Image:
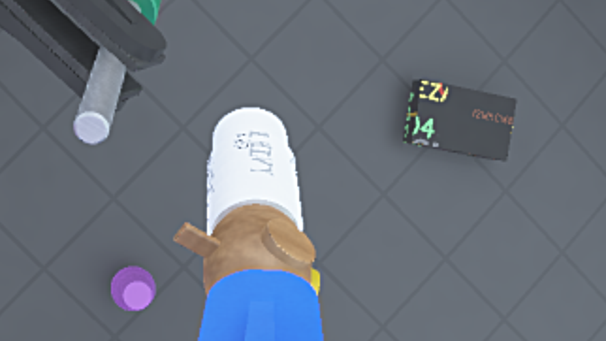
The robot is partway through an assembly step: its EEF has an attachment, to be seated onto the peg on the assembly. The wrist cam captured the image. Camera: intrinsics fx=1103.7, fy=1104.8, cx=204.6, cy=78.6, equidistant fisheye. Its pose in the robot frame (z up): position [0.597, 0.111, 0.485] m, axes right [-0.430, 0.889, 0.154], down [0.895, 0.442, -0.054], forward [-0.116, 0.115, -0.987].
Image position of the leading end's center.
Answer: [249, 139]

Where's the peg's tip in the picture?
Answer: [90, 129]

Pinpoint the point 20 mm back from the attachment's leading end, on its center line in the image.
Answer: [253, 202]

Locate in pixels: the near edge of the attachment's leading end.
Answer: [256, 107]

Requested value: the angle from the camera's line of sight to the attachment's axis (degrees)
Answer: 31

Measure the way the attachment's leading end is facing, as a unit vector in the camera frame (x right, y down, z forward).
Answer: [0.01, -0.46, 0.89]

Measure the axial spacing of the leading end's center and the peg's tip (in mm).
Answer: 10.7

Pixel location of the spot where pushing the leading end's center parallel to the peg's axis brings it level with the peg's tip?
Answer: [250, 112]

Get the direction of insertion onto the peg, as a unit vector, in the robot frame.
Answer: [-0.50, -0.04, -0.86]

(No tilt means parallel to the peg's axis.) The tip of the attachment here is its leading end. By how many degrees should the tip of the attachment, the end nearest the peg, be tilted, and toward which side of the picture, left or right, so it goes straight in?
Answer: 3° to the right

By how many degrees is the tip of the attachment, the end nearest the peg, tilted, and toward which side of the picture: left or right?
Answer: 3° to the left

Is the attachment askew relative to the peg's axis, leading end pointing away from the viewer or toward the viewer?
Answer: toward

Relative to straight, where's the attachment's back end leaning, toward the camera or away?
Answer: It's leaning away from the camera.

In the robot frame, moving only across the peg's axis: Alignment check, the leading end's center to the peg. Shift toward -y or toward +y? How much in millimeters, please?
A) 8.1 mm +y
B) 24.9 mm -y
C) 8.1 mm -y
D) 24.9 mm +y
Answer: B

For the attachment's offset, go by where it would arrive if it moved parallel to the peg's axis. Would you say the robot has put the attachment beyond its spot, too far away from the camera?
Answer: No

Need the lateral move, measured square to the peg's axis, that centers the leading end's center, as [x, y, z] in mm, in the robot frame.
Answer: [15.6, -24.9, -8.0]

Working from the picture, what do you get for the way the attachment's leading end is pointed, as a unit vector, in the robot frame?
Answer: [-0.52, -0.10, -0.85]

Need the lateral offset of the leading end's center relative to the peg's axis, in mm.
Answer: 30.4
